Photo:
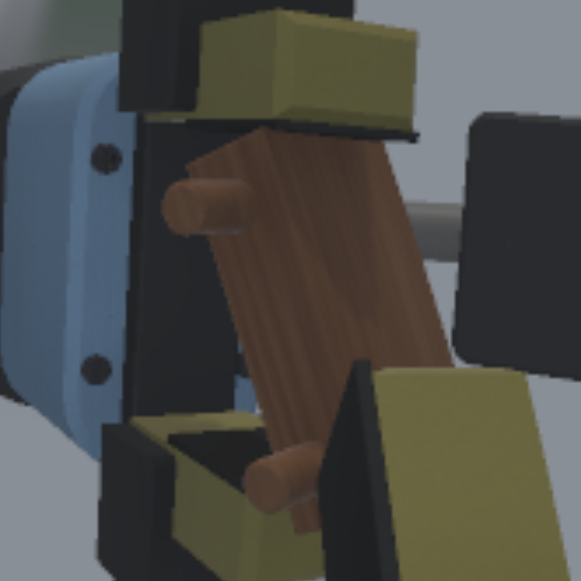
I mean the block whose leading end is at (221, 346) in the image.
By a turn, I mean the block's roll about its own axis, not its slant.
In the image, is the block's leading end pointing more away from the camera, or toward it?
toward
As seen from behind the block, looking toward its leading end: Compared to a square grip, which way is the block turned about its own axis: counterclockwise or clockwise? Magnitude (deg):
clockwise, 25 deg
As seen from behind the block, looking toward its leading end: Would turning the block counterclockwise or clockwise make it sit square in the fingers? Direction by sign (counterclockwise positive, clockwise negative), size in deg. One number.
25
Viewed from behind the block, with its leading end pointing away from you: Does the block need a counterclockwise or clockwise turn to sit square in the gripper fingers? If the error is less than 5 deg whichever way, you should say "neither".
counterclockwise
